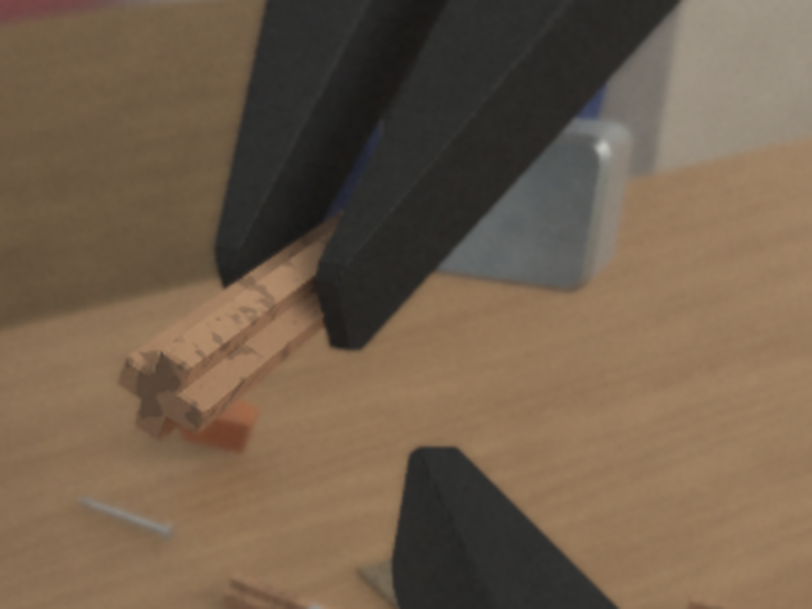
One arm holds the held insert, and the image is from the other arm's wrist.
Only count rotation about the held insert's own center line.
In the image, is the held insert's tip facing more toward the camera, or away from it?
toward

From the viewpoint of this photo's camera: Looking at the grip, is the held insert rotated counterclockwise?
no
